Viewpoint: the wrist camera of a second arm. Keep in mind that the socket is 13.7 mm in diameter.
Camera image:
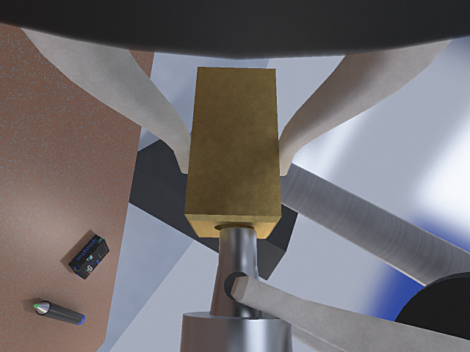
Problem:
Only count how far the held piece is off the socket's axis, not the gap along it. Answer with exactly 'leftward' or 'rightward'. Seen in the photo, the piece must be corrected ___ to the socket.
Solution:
leftward
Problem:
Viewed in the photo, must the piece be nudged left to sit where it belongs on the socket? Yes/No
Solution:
Yes
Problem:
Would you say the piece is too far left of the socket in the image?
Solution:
No
